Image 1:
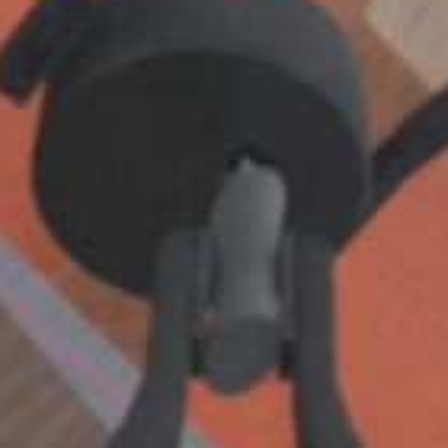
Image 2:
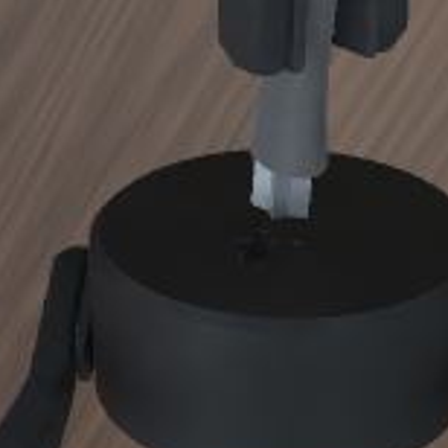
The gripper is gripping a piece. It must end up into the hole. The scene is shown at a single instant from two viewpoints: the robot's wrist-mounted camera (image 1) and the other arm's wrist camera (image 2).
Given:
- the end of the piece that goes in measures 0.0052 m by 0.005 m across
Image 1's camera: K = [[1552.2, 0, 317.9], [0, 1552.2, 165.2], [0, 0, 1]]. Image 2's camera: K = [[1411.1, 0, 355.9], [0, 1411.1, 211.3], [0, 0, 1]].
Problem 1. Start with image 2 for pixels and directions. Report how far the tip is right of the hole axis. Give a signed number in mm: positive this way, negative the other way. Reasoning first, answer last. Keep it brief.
Tip at (282, 208), hole at (262, 248)
Gap along the axis ≈ 5.3 mm
Pushed straight in, it lands at (281, 260)
Its miss has a component of 19.1 px right
Scale that way ≈ 11.13 px/mm
Offset = 19.1 / 11.13 = 1.7 mm
So: 1.7
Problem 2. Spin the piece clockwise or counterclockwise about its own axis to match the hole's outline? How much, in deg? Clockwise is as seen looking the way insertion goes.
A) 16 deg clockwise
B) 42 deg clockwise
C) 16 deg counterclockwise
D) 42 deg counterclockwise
A
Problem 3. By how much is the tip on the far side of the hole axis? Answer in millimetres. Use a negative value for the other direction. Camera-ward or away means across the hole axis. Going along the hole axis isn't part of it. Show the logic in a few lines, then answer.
Image 2: tip at (282, 208), hole at (262, 248)
Image 1: tip at (249, 177), hole at (248, 168)
Let g be the gap along the axis, d the offset away from image 2's camera, and s the offset to the right in image 2
s ≈ 1.7 mm
In image 2 it looks 3.5 mm out along the axis: 0.88 g + 0.47 d = 3.5
In image 1 it looks 0.2 mm across the axis (right is positive): -0.63 d - 0.77 s = 0.2
Solving: g = 5.3 mm, d = -2.4 mm
So: -2.4
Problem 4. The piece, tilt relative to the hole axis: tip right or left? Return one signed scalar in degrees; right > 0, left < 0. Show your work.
Tip at (282, 208)
10 mm back along its center line: (292, 103)
If it were straight, that would be at (285, 102)
The difference has a component of 7.3 px right
At about 11.85 px/mm, that's 7.3 / 11.85 = 0.6 mm
Its tail end leans asin(0.6 / 10) = 3° that way, so its tip points left
So: -3
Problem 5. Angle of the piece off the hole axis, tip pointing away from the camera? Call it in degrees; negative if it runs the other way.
2
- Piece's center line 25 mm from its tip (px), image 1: (242, 336)
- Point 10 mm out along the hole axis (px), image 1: (248, 228)
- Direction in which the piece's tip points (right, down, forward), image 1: [-0.01, -0.56, 0.83]
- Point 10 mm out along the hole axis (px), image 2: (264, 147)
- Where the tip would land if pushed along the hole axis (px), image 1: (249, 146)
